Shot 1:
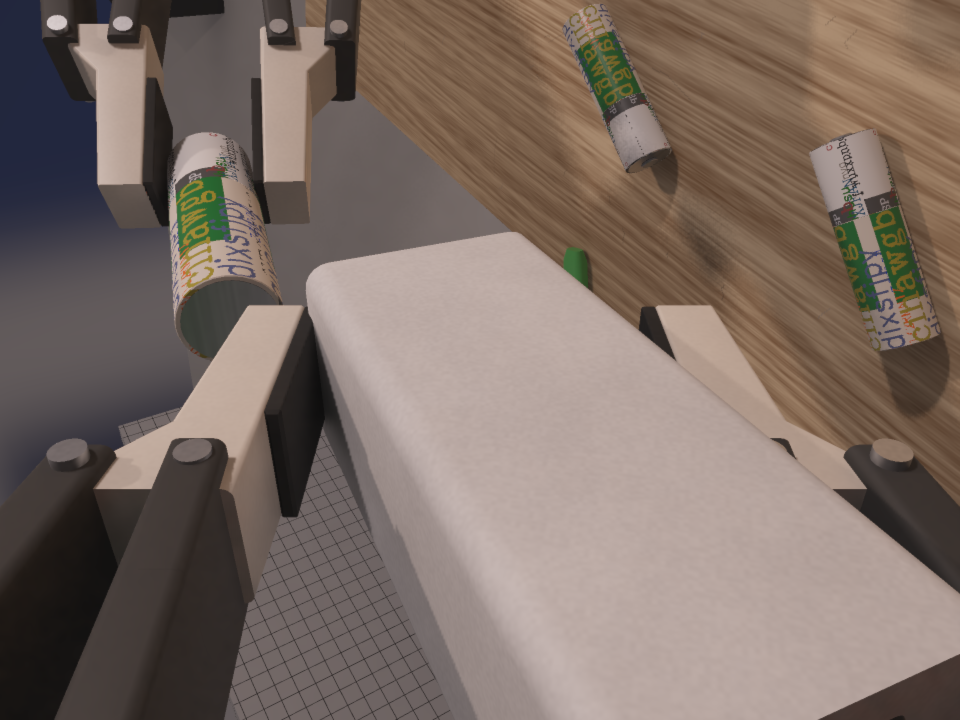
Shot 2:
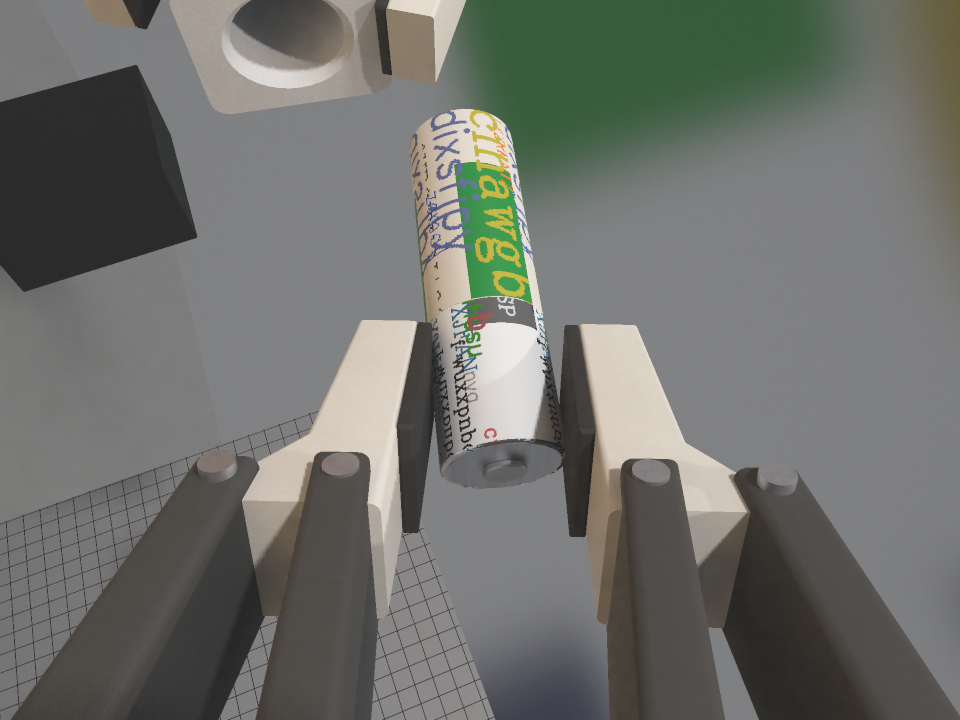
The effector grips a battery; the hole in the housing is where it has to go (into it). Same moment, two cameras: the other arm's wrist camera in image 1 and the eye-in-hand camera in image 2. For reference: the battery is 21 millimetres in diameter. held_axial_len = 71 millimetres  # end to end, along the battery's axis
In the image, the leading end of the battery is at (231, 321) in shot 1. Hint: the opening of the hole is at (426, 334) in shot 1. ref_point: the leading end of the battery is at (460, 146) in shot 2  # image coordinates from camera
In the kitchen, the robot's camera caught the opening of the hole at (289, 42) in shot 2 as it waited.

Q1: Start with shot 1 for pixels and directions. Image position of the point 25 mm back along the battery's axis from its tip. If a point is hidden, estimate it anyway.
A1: (222, 257)
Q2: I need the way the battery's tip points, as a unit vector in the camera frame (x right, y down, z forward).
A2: [0.31, 0.60, -0.74]
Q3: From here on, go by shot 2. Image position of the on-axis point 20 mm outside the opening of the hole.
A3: (301, 120)
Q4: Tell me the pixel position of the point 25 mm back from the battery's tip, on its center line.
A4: (474, 244)
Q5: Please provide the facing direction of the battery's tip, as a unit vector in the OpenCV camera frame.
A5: [-0.11, -0.87, 0.48]
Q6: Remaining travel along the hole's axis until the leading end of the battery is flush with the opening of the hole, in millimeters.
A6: 28.2 mm
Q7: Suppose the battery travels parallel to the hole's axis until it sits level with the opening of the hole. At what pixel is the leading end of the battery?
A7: (435, 40)
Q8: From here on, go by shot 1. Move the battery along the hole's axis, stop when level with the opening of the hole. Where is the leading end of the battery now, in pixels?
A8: (257, 395)
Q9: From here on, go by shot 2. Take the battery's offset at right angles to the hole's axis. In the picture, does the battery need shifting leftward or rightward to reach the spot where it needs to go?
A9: It needs shifting leftward.
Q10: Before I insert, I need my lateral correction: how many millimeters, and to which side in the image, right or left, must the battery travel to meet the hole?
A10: 30.3 mm, left
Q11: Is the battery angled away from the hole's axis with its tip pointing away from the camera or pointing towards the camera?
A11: Away
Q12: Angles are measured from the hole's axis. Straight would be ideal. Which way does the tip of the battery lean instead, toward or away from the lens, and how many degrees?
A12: Away from the lens, 7.3°
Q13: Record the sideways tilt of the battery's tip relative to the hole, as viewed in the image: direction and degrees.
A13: Right, 5.1°
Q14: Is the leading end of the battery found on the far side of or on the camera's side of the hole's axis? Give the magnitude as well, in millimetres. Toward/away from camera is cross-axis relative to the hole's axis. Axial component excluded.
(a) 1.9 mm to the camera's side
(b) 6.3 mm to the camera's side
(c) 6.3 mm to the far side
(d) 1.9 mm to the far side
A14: c
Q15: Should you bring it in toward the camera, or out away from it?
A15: In toward the camera
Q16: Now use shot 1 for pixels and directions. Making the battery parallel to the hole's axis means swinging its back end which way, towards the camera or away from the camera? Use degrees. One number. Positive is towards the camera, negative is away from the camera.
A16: -4.8
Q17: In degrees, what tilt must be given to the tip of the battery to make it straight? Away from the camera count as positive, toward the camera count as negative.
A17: -4.8°
